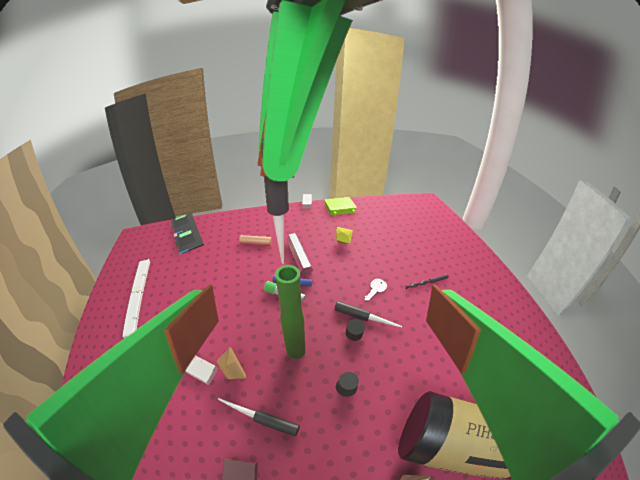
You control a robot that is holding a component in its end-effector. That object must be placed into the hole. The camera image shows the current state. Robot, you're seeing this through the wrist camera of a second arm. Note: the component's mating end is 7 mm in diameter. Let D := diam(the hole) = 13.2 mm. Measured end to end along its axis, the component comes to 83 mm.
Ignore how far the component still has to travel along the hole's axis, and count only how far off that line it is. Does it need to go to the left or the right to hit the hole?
right
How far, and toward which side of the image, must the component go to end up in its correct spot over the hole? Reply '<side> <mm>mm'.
right 2mm
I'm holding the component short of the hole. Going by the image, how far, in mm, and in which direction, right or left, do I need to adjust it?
2 mm, right
